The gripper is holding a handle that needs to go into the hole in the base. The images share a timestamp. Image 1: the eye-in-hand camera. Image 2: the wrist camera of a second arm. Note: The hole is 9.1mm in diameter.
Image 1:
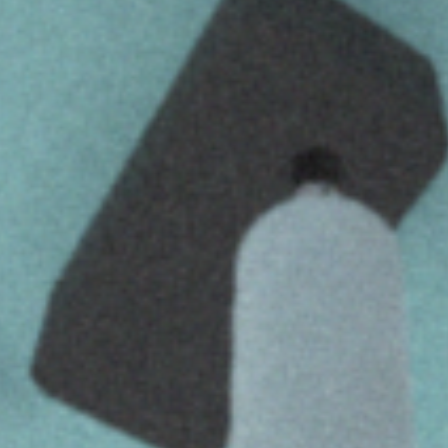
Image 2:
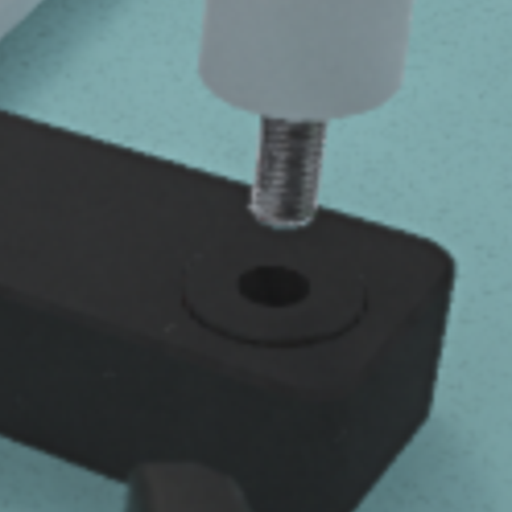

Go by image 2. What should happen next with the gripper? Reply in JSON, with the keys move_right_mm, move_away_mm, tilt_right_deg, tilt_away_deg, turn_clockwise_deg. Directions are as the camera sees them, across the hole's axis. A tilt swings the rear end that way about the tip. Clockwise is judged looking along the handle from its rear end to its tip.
{"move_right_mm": -0.1, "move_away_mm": 0.0, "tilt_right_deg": 0, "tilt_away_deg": 0, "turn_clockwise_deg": 0}
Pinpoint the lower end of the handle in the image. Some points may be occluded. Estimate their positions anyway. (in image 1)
(318, 205)
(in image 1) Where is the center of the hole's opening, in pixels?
(317, 172)
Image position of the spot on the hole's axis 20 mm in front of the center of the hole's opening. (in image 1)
(318, 235)
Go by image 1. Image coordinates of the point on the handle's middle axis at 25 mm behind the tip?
(319, 292)
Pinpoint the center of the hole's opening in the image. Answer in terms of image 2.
(273, 286)
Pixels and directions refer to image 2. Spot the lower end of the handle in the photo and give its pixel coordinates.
(283, 211)
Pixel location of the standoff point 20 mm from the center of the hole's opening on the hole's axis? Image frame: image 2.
(289, 149)
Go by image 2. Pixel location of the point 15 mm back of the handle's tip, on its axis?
(295, 105)
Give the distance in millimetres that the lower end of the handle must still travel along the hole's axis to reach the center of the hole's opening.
11.1 mm
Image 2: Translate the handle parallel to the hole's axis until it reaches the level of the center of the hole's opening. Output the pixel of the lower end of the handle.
(274, 286)
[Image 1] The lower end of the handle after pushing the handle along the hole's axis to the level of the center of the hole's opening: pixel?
(317, 172)
